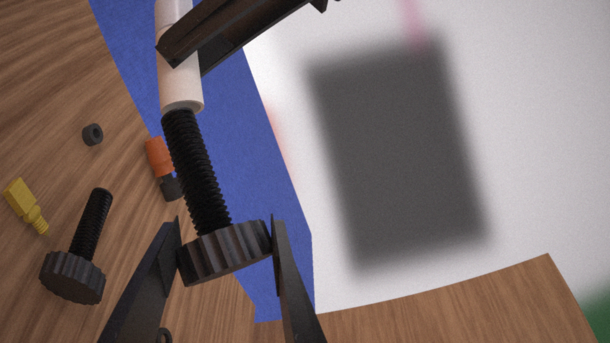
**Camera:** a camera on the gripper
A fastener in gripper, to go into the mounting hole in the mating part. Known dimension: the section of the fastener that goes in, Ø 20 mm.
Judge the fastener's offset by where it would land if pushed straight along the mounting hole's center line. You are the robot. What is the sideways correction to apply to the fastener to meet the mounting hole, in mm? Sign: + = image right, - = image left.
+4 mm

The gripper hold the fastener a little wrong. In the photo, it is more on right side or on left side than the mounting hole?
Left side

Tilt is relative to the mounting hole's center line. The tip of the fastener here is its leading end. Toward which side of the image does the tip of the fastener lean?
Left

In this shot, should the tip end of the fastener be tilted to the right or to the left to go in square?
It should be tilted to the right.

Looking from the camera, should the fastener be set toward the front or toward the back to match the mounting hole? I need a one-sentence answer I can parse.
It should be set toward the back.

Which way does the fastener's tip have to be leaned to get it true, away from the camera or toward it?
Toward

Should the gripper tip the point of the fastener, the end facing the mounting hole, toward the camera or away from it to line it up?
Toward the camera
